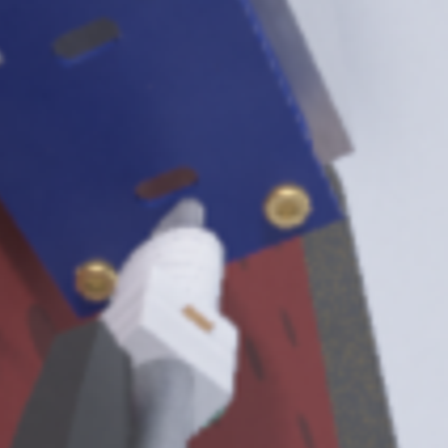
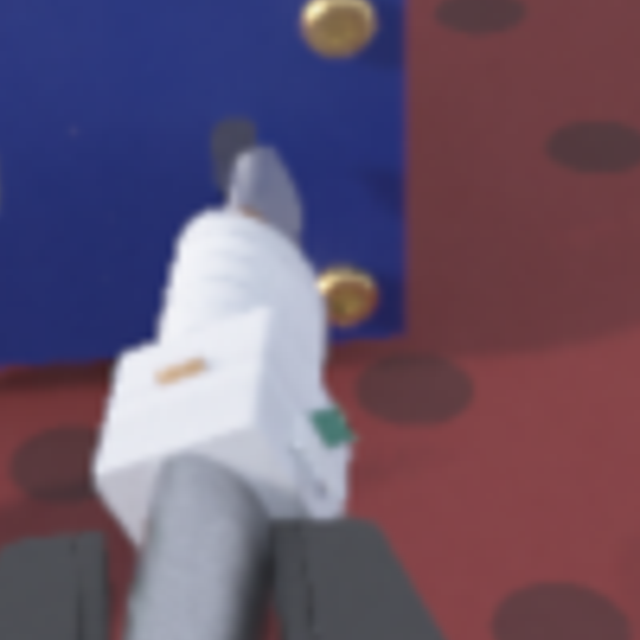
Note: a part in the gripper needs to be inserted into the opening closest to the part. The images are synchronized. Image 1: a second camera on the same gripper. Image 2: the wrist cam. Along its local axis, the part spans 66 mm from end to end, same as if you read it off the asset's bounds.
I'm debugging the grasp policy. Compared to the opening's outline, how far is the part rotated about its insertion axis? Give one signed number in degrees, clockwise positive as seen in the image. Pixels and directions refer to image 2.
-24°
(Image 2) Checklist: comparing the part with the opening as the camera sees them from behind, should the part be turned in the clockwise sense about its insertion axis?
Yes
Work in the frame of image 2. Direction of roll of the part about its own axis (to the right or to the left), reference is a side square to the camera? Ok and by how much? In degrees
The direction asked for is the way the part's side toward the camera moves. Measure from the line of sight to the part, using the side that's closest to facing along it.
Left, 34 degrees
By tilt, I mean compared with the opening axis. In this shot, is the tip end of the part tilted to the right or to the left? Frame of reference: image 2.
It's tilted to the right.
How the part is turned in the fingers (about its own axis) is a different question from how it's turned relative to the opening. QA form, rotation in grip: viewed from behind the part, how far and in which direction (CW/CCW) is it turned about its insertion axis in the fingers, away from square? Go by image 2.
24° CCW
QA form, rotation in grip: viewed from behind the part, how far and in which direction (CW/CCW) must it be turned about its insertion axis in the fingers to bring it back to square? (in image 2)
24° CW
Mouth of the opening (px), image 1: (166, 186)
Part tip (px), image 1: (179, 215)
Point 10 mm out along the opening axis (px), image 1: (165, 232)
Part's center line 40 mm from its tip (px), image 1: (148, 382)
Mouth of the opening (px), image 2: (236, 160)
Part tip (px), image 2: (271, 170)
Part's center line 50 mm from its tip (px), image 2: (205, 588)
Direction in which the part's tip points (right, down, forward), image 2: [0.19, -0.56, 0.80]
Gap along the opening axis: 3 mm
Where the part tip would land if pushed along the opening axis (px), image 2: (268, 152)
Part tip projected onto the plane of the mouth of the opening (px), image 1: (179, 201)
